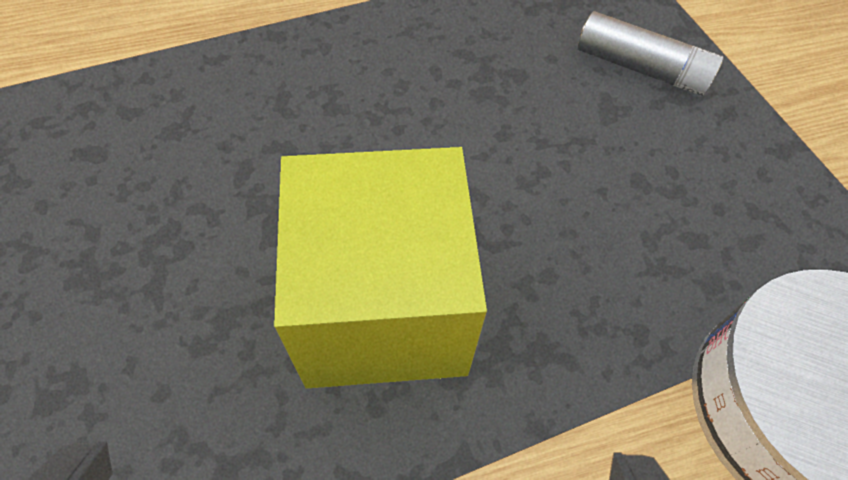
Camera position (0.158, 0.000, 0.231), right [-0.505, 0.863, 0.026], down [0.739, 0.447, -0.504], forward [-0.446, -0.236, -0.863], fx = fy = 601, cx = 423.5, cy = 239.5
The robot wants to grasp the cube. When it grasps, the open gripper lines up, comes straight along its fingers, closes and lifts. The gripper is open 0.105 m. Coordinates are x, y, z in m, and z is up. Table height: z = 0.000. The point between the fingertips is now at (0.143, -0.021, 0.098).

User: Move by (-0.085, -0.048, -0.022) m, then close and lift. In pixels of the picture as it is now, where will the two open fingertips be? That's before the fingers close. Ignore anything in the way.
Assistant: (223, 153) and (547, 162)

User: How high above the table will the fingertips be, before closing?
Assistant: 0.077 m

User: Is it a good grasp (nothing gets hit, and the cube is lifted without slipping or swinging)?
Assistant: No

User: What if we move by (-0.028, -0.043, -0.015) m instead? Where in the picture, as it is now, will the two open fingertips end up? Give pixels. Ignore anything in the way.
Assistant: (92, 287) and (482, 296)
